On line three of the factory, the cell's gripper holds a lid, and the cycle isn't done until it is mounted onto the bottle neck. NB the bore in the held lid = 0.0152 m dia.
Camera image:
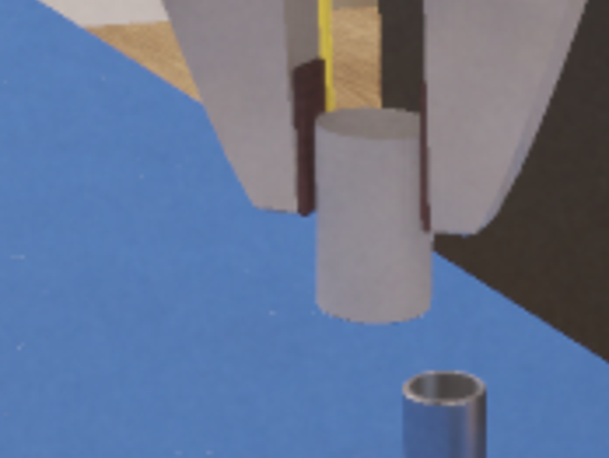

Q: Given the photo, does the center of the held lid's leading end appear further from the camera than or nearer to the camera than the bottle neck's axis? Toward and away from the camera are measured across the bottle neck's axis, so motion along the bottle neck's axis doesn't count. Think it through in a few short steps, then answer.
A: Lower end at [374, 303], bottle neck at [444, 386]
Gap along the axis ≈ 13.3 mm
Pushed straight on, it lands at [375, 380]
Its miss has a component of 6.6 px further from the camera
Scale that way ≈ 2.5 px/mm
Offset = 6.6 / 2.5 = 2.6 mm
Answer: Further
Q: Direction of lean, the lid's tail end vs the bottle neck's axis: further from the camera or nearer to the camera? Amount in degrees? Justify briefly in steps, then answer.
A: If it were straight, the lid would be seen about 69° from end-on
It's seen about 68° from end-on
Its tail end leans 69 - 68 = 1° nearer to the camera, so its lower end points further from the camera
Answer: 1° nearer
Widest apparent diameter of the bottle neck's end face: 84 px
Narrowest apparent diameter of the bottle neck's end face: 34 px
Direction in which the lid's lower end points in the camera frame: [-0.08, 0.90, 0.43]
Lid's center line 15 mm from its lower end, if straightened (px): [371, 212]
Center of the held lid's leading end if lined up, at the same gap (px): [444, 309]
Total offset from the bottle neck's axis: 11.3 mm
